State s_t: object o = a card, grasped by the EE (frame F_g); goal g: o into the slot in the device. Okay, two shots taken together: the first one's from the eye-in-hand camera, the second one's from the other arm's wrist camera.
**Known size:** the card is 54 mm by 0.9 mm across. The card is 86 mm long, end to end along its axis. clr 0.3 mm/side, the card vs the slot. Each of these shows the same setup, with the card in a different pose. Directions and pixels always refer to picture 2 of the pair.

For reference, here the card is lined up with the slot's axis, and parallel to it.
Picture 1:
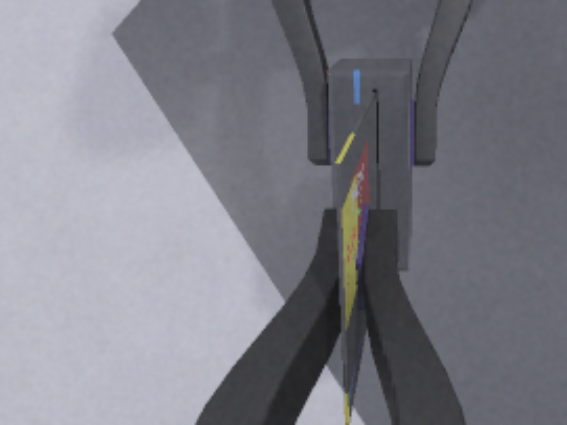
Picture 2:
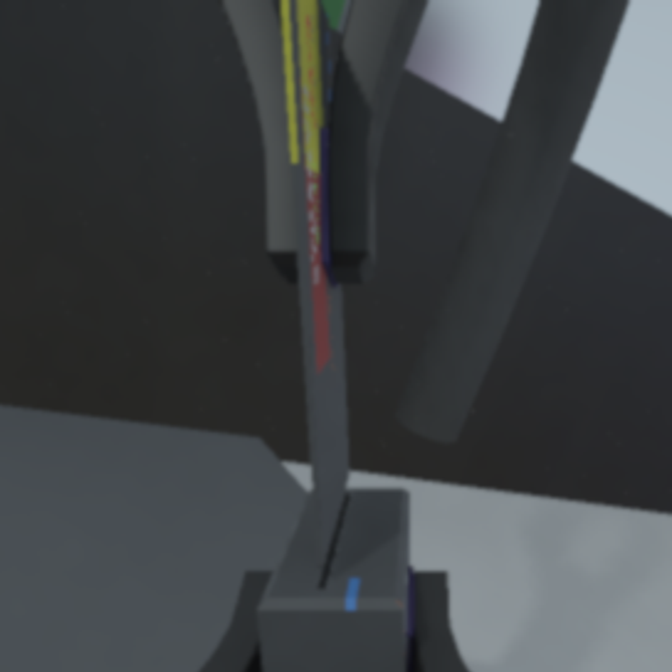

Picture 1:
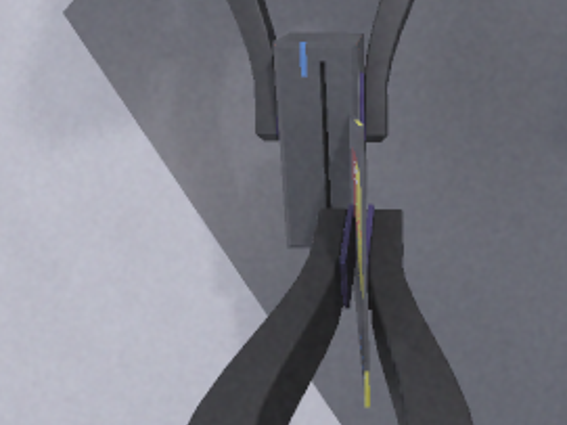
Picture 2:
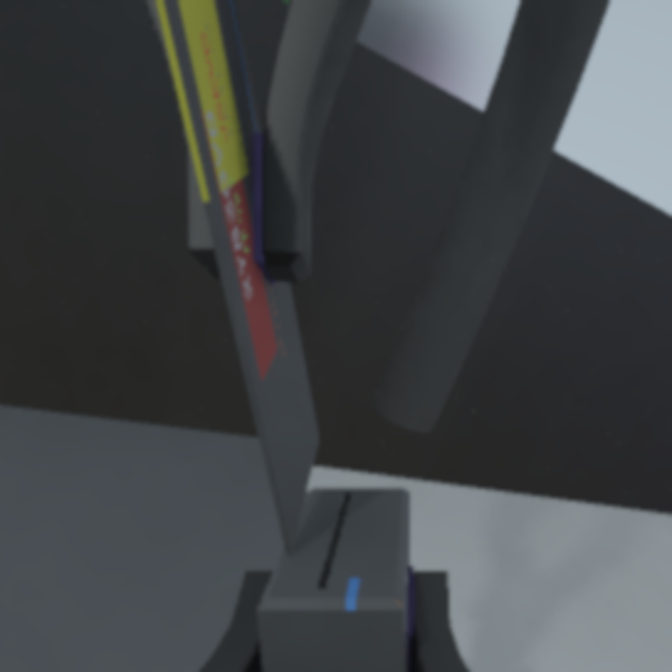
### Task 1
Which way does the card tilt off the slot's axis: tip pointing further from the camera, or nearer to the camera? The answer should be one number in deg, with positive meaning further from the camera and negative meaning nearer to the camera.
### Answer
+8

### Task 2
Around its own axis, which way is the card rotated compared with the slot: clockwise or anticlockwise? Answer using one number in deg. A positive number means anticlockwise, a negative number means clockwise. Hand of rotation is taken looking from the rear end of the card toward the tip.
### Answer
0

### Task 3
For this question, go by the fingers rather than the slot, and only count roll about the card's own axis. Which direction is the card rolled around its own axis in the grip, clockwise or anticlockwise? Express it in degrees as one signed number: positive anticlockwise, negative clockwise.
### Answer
+1

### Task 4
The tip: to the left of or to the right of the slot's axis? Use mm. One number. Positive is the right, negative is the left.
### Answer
-6.0

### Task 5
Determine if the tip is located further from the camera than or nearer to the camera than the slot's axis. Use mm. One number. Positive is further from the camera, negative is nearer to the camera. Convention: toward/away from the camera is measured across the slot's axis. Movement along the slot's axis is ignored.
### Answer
+15.2
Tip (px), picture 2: x=305, y=490
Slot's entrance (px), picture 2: x=336, y=532
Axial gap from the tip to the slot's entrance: 4.4 mm

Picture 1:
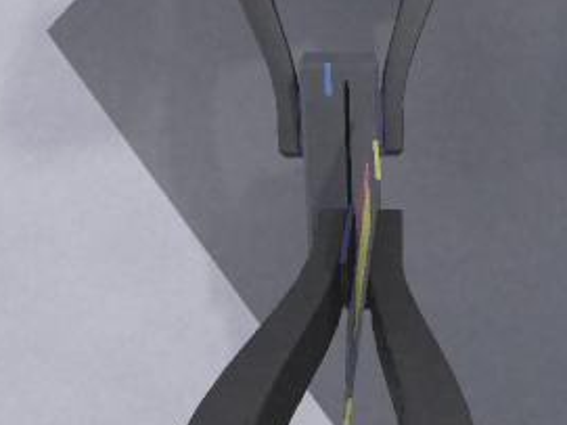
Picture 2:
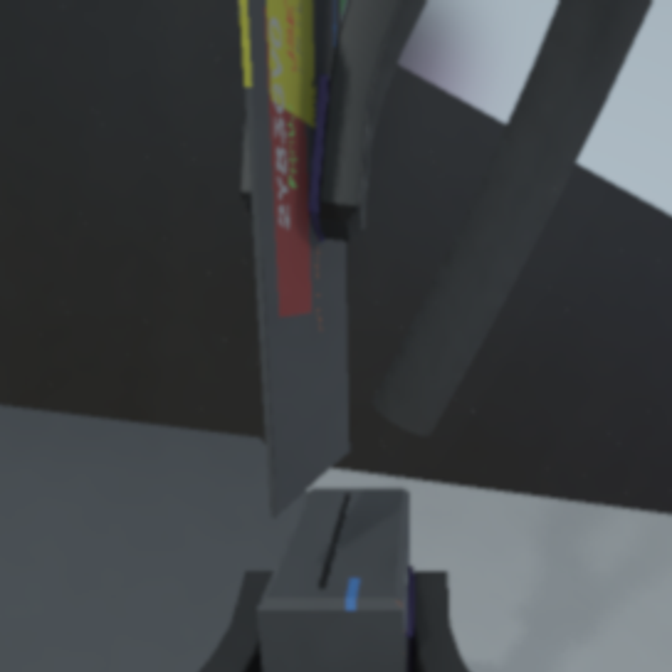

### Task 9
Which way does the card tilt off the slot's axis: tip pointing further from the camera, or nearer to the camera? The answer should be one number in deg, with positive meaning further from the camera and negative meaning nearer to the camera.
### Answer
-3

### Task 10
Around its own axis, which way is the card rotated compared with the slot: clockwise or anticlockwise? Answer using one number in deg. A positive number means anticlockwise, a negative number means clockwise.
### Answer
-8

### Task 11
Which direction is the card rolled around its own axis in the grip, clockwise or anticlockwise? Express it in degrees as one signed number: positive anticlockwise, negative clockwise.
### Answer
-8

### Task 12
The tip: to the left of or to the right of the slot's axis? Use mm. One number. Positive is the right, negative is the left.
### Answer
-3.5

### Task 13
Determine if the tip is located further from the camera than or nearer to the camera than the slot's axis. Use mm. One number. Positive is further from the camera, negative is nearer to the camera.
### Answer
-0.7
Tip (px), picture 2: x=316, y=480
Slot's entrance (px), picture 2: x=336, y=532
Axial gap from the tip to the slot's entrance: 11.3 mm

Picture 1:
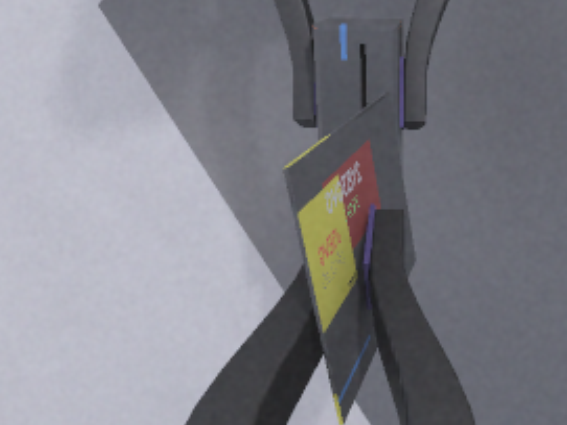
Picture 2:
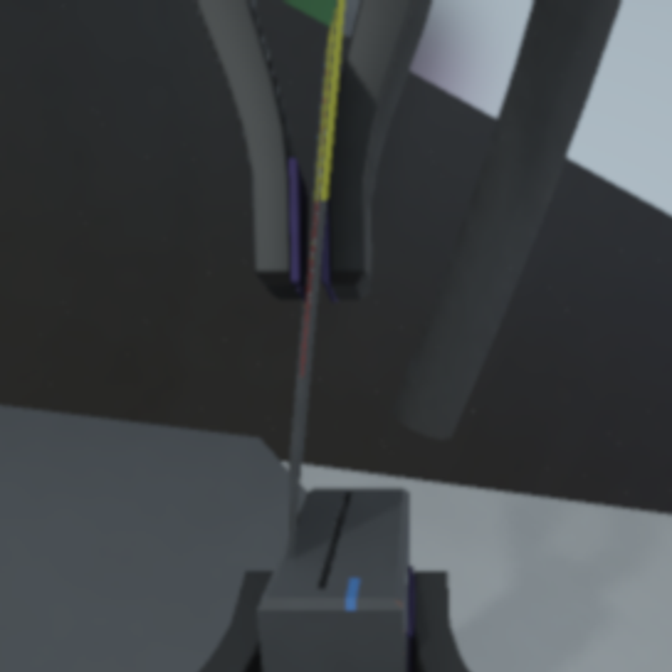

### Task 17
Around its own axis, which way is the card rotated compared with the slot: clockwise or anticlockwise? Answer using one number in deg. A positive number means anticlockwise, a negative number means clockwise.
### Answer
+9

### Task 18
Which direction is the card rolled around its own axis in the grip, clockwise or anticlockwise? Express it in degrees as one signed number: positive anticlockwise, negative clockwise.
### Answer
+9

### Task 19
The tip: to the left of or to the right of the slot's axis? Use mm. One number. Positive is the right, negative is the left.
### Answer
-9.2

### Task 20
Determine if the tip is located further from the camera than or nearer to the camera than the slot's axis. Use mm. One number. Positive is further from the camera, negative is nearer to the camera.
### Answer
+13.9
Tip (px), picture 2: x=290, y=510
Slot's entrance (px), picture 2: x=336, y=532
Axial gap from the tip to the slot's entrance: 0.5 mm
